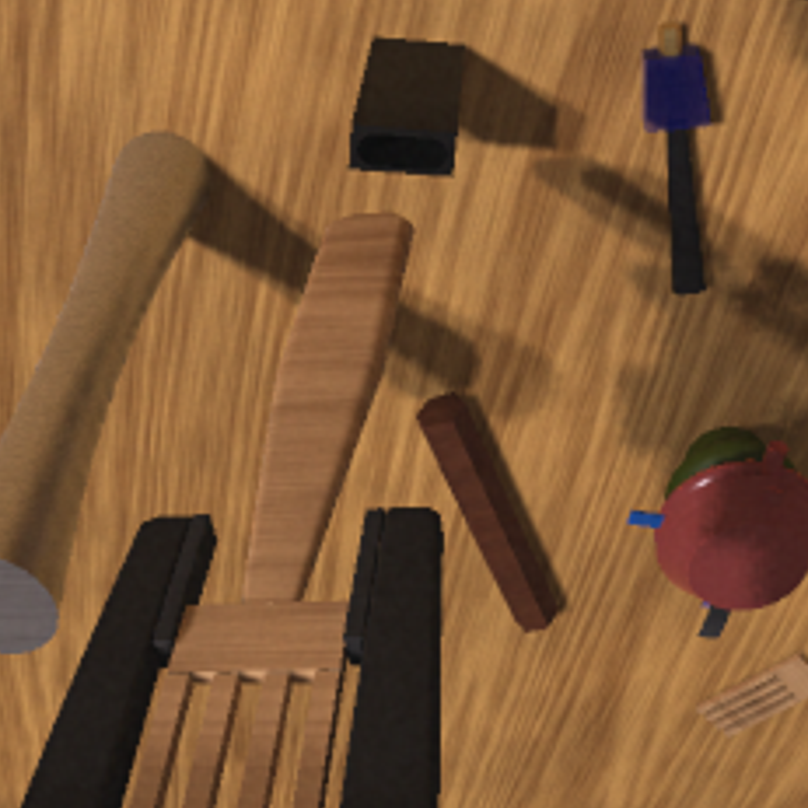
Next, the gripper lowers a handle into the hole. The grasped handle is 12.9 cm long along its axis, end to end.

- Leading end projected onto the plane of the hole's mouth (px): [385, 145]
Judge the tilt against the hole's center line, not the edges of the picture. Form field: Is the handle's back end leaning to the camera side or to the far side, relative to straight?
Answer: The back end leans 2° to the camera side.
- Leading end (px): [372, 220]
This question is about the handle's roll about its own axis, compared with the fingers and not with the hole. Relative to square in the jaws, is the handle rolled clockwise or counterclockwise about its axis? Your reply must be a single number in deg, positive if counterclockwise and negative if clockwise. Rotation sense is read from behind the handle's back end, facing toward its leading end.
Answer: 0
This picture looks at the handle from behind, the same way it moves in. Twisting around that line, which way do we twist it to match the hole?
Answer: Clockwise.
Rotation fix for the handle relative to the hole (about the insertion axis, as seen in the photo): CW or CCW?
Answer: CW
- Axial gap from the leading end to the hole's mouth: 27.6 mm
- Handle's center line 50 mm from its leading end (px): [324, 393]
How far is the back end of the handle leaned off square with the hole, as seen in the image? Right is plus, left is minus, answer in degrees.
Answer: -3°
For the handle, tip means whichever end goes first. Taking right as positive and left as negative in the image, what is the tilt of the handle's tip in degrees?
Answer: 3°
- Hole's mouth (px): [402, 152]
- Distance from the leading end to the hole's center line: 3.3 mm
